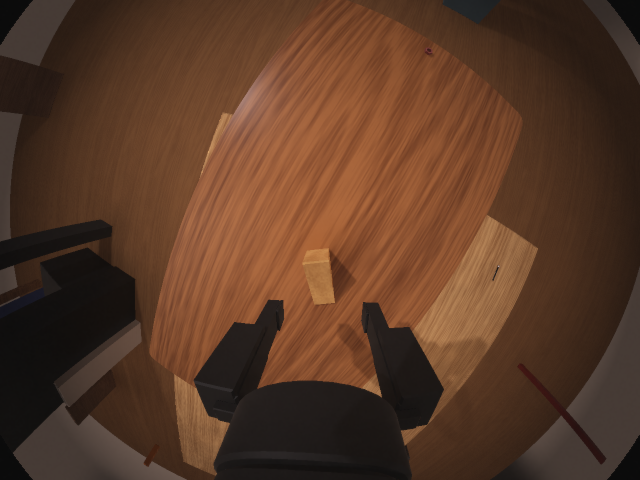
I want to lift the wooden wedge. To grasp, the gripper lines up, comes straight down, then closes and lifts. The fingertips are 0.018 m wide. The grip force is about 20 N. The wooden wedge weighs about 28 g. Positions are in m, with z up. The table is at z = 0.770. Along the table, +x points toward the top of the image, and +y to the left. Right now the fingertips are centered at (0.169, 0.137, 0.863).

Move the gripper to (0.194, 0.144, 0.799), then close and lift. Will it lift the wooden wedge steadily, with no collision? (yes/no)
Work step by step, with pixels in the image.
Open fingertips: (287, 259) and (348, 260)
Their height above the table: 0.029 m
Way in: clear.
The fingers overlap it by 0.021 m from their tips.
Width at the pads: 0.026 m
Once gripped, the pads press on it head-on.
Weight: about 28 g
Center of mass: (319, 273), 0.020 m horizontally from the middle of where it's gripped
The pads can hold that.
Answer: yes

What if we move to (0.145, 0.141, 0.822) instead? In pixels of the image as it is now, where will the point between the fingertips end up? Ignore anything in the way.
(320, 312)

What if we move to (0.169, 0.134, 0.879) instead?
(326, 320)

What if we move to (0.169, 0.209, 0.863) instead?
(238, 306)

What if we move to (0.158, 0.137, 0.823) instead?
(323, 301)
